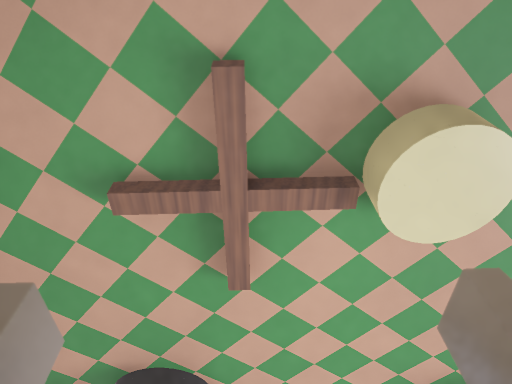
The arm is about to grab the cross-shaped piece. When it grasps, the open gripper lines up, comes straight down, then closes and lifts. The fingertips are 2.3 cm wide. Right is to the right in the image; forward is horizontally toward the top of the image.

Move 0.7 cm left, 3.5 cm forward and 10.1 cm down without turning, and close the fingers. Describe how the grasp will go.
It's held firmly, and lifts cleanly.

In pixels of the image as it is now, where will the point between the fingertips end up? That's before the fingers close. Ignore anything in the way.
(231, 60)

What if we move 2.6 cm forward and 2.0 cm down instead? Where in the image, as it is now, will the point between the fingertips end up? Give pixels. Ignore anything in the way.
(249, 177)

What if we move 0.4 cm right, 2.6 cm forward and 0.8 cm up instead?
(273, 254)

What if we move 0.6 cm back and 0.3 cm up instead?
(252, 335)

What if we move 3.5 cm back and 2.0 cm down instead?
(251, 324)

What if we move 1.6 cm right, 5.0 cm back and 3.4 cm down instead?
(290, 316)

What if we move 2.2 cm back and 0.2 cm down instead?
(252, 352)

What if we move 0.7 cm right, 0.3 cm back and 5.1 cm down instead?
(269, 199)

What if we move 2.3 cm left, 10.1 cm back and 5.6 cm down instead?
(207, 344)
